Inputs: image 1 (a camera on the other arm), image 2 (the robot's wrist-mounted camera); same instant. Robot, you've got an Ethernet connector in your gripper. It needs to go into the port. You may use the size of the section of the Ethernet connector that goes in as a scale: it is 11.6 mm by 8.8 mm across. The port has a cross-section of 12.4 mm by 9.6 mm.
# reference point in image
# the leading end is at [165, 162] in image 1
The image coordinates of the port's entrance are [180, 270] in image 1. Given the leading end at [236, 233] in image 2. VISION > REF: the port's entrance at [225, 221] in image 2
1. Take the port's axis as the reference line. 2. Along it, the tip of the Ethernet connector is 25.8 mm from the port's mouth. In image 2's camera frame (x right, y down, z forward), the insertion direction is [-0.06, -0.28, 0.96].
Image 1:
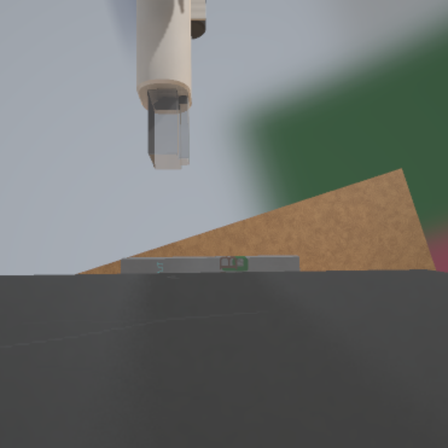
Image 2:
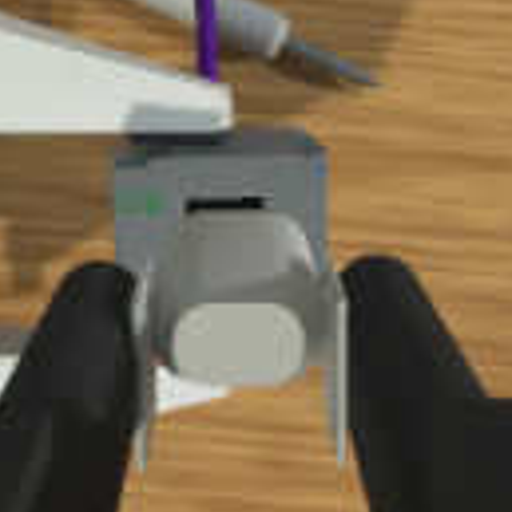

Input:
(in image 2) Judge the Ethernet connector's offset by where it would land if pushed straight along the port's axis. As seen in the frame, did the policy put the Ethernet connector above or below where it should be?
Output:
Above

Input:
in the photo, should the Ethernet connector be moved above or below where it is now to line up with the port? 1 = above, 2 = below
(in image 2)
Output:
2

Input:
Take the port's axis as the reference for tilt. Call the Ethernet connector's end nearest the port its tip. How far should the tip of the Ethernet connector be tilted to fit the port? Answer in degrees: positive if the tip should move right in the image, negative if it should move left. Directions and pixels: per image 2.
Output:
-3°

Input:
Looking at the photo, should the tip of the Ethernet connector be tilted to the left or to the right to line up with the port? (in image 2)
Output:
To the left.
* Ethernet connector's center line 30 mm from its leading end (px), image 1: [164, 38]
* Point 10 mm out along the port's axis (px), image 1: [180, 228]
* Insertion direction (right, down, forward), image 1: [0.02, 0.99, -0.11]
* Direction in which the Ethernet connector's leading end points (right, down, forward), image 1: [0.01, 1.00, -0.05]
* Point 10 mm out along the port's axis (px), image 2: [229, 234]
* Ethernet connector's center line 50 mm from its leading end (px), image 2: [239, 339]
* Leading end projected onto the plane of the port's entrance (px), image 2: [226, 200]
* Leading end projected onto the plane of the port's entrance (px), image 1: [166, 271]

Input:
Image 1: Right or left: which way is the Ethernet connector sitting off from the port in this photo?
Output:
left

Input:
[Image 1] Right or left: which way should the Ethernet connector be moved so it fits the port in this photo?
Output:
right
